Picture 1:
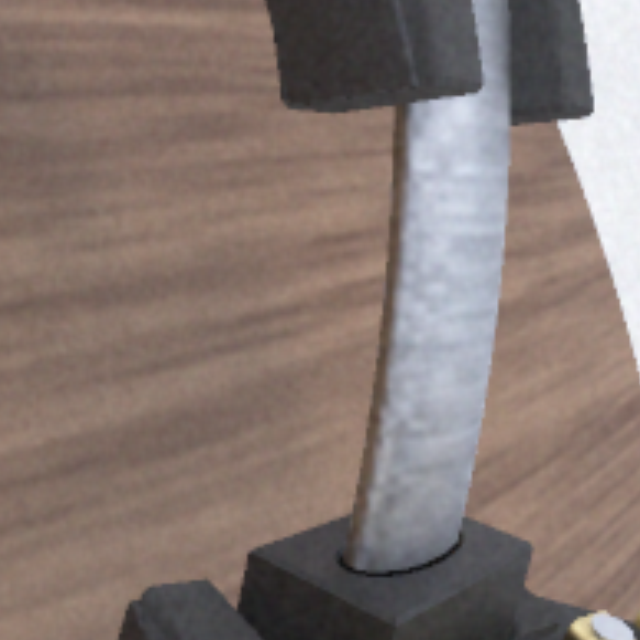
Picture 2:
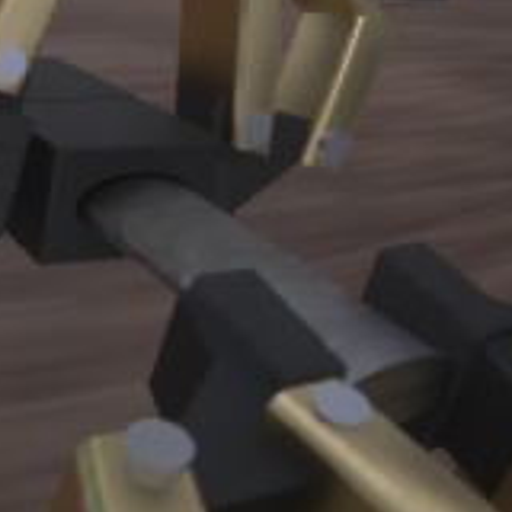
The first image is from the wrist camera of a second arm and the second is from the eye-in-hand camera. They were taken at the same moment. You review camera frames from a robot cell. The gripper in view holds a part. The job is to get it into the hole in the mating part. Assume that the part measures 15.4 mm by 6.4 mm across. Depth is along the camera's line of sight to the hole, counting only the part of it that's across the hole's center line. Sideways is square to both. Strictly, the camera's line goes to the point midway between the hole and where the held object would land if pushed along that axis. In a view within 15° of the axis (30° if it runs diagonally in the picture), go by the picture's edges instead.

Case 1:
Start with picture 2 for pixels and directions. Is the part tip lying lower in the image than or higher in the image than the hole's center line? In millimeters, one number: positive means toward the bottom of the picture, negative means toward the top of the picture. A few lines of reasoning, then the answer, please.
Tip at (136,203), hole at (136,203)
Gap along the axis ≈ 0.2 mm
Pushed straight in, it lands at (136,203)
Its miss has a component of 0.0 px toward the bottom of the picture
Scale that way ≈ 8.59 px/mm
Offset = 0.0 / 8.59 = 0.0 mm
Answer: 0.0
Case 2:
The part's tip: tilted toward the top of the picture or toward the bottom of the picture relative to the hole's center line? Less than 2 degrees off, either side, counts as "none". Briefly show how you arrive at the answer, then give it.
Tip at (136,203)
30 mm back along its center line: (285,311)
If it were straight, that would be at (285,311)
The difference has a component of 0.0 px toward the top of the picture
At about 11.05 px/mm, that's 0.0 / 11.05 = 0.0 mm
Its back end leans asin(0.0 / 30) = 0° that way
Answer: none
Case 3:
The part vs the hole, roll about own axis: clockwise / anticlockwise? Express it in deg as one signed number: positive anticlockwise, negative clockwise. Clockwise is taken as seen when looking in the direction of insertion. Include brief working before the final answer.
Across its tip, its midline runs from (132,229) to (140,177)
Matched to the hole, that would run from (132,229) to (140,177)
So it's rolled about 0°
Answer: 0
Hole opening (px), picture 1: (403,546)
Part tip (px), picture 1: (403,544)
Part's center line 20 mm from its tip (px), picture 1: (446,278)
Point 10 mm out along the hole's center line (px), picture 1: (428,418)
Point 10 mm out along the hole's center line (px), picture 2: (179,234)
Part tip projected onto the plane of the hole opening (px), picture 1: (403,546)
